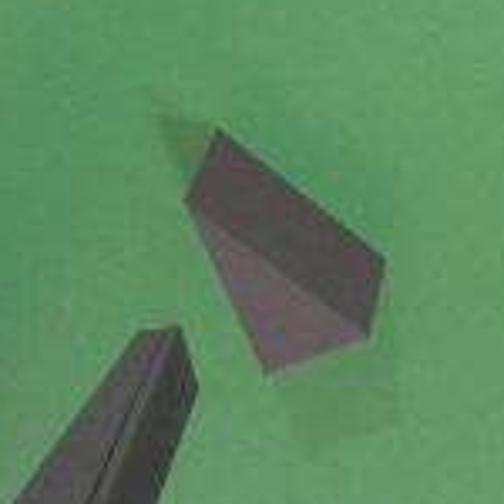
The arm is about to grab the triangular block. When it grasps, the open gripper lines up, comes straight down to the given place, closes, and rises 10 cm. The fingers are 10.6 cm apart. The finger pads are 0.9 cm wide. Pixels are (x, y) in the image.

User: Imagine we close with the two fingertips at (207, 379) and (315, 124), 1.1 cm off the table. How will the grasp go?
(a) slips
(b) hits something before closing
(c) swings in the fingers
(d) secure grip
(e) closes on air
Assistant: d
